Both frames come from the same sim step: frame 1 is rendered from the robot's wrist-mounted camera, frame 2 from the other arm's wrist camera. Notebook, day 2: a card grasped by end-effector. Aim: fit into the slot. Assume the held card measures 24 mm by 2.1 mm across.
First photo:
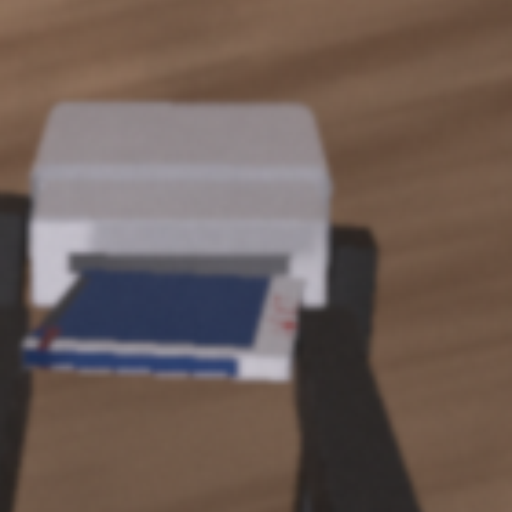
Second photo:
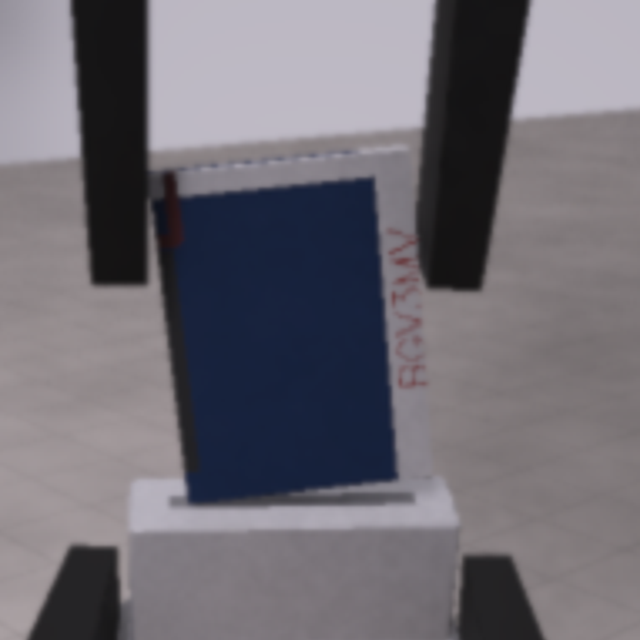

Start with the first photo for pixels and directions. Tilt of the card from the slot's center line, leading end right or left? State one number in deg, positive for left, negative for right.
-6
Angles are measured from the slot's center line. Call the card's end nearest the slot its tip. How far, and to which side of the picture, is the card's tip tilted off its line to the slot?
6° to the right
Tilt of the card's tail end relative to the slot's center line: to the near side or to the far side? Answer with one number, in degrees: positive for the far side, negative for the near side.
-9
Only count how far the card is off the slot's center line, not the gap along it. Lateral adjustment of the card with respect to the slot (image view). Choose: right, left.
Left
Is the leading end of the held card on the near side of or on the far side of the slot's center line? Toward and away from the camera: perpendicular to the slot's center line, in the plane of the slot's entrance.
Far side
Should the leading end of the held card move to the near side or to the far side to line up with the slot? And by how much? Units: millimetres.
Near side, 1.2 mm
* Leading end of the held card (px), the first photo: [193, 282]
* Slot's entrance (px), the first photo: [179, 264]
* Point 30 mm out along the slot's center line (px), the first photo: [177, 383]
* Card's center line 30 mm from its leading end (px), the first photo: [157, 357]
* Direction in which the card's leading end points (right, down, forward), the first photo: [0.10, -0.17, 0.98]
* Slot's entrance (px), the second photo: [292, 500]
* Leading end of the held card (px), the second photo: [310, 488]
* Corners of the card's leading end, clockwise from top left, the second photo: [187, 498], [429, 470], [433, 477], [187, 505]
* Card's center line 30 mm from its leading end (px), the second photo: [280, 181]
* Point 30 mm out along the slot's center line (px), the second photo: [302, 207]
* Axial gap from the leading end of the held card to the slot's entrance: 2.0 mm
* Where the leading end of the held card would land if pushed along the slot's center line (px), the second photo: [309, 506]
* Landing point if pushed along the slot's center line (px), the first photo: [193, 275]
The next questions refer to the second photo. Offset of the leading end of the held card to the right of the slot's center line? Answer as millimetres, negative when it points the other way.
1.7
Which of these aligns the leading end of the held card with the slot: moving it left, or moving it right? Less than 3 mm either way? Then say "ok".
ok
